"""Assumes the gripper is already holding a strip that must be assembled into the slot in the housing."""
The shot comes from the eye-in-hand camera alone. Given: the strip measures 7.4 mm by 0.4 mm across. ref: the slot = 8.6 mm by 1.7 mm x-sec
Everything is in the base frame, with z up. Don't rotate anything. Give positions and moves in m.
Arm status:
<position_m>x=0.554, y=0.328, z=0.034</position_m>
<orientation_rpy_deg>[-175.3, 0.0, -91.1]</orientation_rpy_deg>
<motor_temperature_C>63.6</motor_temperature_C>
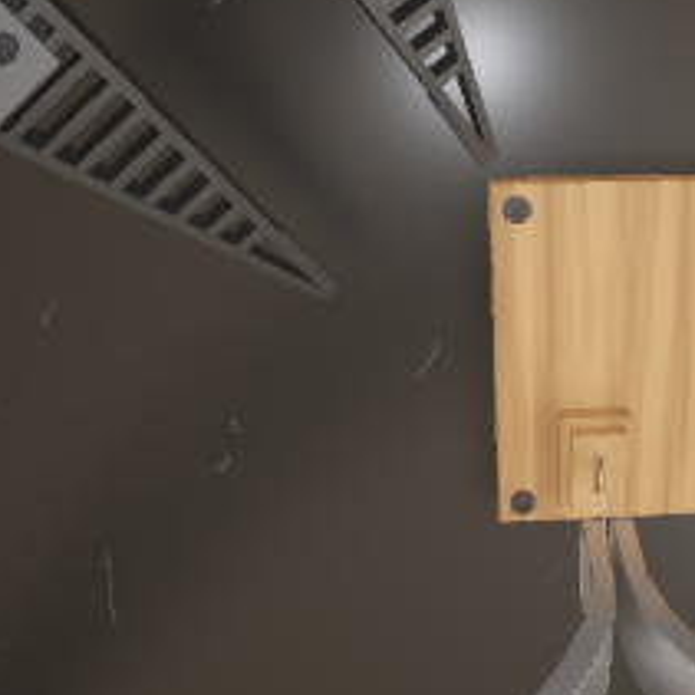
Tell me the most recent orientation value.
[-175.3, 0.0, -91.1]
